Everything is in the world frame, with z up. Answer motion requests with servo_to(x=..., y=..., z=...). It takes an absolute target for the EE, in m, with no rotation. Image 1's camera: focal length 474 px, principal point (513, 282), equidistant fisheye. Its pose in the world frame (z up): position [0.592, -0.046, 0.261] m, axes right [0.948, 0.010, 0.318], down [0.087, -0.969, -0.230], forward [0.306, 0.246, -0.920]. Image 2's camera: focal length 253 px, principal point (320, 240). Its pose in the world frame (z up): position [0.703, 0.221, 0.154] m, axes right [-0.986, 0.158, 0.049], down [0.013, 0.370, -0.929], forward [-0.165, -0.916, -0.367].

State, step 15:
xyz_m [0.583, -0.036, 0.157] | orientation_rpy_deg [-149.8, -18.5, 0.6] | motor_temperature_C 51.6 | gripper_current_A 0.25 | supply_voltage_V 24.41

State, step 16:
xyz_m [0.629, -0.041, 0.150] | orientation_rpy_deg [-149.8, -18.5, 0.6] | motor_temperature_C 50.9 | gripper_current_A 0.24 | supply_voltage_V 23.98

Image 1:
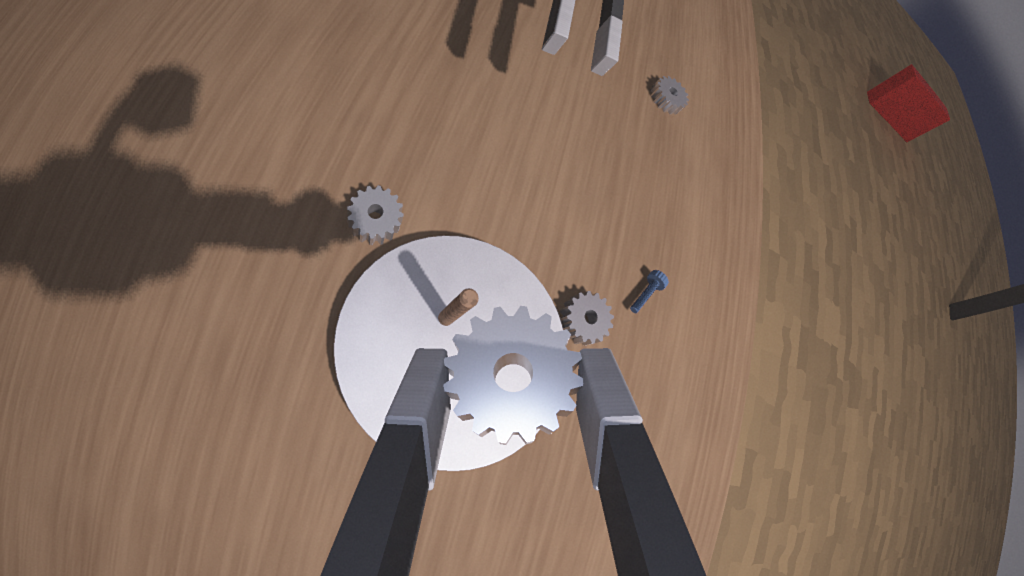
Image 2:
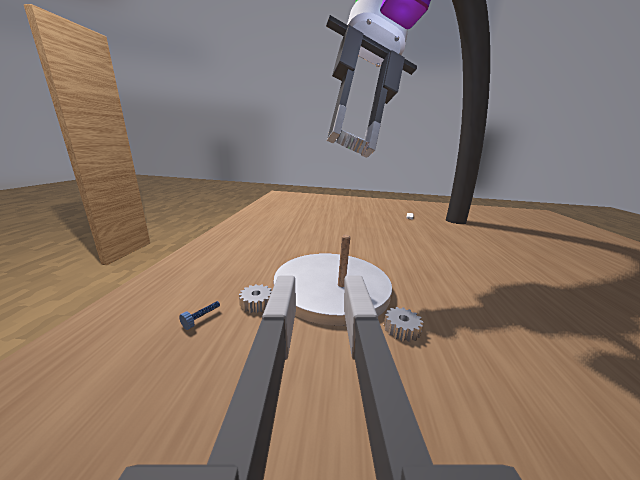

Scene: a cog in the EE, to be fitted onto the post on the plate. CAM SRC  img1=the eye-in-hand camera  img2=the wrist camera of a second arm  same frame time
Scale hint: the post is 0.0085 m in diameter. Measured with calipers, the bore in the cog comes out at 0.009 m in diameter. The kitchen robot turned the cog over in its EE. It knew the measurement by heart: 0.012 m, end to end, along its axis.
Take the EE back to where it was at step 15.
servo_to(x=0.583, y=-0.036, z=0.157)
